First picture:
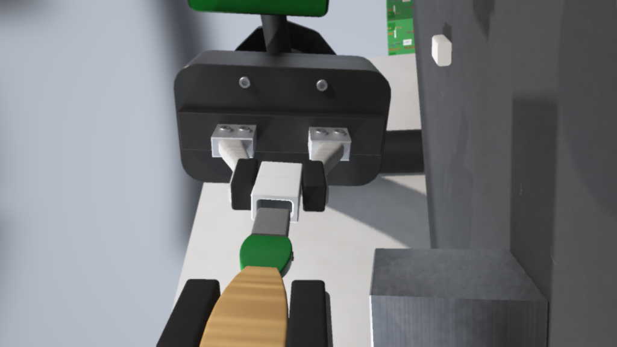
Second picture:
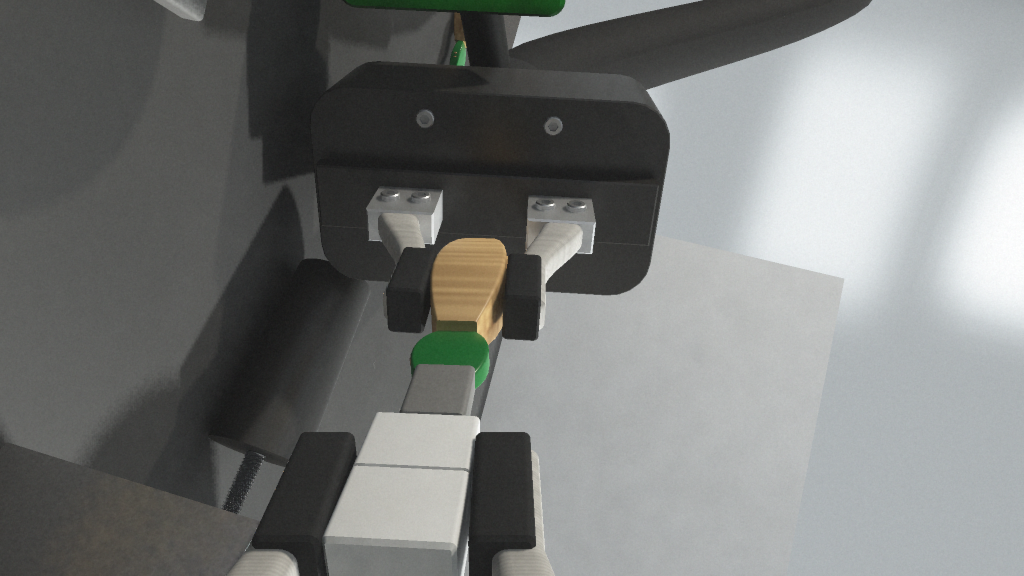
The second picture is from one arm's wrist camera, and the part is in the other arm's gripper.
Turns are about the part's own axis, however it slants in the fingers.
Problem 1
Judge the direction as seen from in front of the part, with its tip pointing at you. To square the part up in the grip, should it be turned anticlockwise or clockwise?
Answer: Clockwise
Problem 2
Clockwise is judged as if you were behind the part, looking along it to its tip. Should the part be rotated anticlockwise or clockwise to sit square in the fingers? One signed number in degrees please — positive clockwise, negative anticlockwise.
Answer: -3
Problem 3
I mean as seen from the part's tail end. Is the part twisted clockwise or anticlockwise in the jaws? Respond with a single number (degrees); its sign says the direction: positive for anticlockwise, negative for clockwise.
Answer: -3
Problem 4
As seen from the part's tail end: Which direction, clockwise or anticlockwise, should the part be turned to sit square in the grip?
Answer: Anticlockwise
